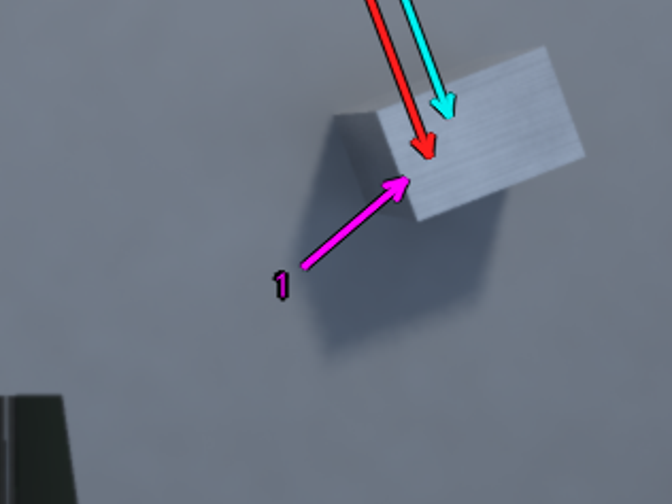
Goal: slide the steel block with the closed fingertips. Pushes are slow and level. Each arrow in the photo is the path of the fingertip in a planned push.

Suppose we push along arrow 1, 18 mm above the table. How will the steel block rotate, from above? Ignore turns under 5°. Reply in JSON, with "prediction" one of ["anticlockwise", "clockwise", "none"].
{"prediction": "none"}
